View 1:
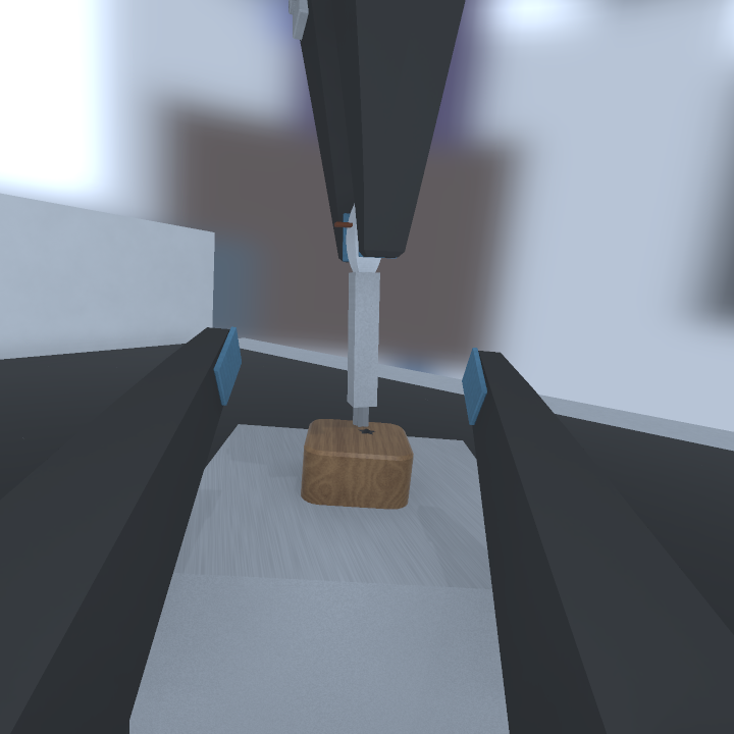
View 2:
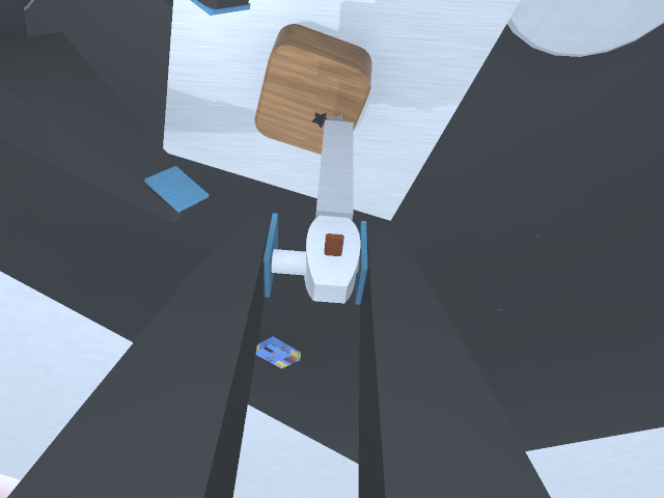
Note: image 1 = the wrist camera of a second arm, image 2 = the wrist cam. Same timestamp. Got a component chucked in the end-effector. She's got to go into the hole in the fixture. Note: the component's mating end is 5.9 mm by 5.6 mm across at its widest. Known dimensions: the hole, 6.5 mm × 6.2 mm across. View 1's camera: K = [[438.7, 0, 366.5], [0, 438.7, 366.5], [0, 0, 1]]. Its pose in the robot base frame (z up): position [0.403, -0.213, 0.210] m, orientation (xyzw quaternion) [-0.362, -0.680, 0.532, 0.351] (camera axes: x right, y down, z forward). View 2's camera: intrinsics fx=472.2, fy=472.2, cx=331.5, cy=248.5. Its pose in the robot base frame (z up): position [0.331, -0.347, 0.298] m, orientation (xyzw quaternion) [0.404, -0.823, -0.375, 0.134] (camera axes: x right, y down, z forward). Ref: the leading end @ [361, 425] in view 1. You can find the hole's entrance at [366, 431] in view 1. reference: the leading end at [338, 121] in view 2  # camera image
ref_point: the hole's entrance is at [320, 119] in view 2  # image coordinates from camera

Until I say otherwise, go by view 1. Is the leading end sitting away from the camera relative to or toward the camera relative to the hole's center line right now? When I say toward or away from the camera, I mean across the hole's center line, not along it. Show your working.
View 1: leading end at [361, 425], hole at [366, 431]
View 2: leading end at [338, 121], hole at [320, 119]
Let g be the gap along the axis, d the offset away from view 1's camera, and s the offset to the right in view 1
s ≈ -2.1 mm
In view 1 it looks 2.1 mm out along the axis: 0.94 g + 0.33 d = 2.1
In view 2 it looks 5.9 mm across the axis (right is positive): 0.98 d - 0.21 s = 5.9
Solving: g = 0.3 mm, d = 5.6 mm
So: Away
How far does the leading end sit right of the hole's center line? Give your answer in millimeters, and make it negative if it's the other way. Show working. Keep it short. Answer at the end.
Leading end at [361, 425], hole at [366, 431]
Gap along the axis ≈ 0.3 mm
Pushed straight in, it lands at [361, 425]
Its miss has a component of 6.1 px left
Scale that way ≈ 2.85 px/mm
Offset = 6.1 / 2.85 = 2.1 mm
So: -2.1
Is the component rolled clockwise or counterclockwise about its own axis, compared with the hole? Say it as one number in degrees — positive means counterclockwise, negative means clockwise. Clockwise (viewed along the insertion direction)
14
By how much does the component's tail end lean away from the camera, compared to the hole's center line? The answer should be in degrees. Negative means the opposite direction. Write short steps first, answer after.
If it were straight, the component would be seen about 72° from end-on
It's seen about 73° from end-on
Its tail end leans 73 - 72 = 1° away from the camera, so its leading end points toward the camera
So: 1
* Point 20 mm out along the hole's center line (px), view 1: [372, 375]
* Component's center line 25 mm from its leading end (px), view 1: [362, 355]
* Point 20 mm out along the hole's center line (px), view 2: [314, 155]
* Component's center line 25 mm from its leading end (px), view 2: [336, 162]
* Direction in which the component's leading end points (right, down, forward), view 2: [0.03, -0.69, 0.73]
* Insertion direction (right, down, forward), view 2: [0.08, -0.73, 0.68]
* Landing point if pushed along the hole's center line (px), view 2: [338, 120]
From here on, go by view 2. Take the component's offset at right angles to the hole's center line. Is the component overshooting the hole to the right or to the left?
right
